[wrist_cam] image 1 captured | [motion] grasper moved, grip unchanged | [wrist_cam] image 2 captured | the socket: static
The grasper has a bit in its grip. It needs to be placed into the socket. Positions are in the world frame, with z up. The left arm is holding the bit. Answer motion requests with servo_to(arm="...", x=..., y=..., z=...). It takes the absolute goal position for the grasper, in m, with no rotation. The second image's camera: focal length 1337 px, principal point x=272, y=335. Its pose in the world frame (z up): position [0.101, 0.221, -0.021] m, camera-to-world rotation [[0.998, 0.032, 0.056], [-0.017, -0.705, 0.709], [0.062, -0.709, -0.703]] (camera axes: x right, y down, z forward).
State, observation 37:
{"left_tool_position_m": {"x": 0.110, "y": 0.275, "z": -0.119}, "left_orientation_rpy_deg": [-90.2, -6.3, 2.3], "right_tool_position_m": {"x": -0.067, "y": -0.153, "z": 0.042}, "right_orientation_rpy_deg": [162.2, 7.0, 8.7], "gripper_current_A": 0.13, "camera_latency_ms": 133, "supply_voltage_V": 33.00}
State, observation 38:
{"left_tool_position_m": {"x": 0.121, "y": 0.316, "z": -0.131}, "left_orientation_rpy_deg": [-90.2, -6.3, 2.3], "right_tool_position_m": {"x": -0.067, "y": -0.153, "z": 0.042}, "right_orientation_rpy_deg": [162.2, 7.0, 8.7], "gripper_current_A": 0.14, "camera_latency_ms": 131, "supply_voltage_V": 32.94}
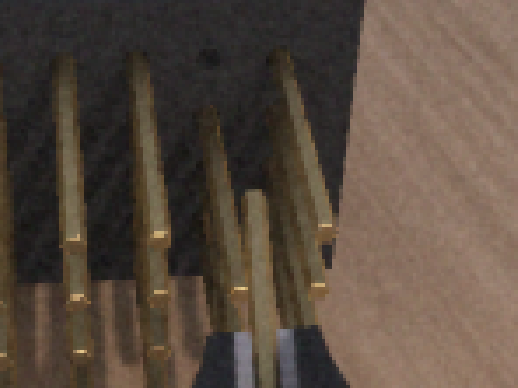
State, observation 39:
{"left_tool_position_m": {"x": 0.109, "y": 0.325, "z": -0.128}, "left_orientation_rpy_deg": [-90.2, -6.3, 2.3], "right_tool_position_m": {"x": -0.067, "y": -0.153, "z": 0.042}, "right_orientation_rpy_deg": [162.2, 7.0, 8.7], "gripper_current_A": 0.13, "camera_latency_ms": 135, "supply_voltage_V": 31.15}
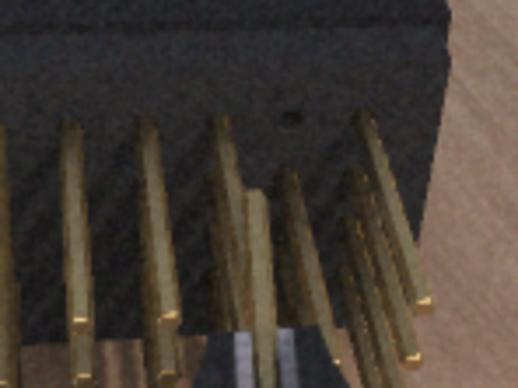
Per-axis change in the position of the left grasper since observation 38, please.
{"x": -0.012, "y": 0.009, "z": 0.003}
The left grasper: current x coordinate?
0.109
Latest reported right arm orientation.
[162.2, 7.0, 8.7]
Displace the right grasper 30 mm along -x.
servo_to(arm="right", x=-0.097, y=-0.153, z=0.042)
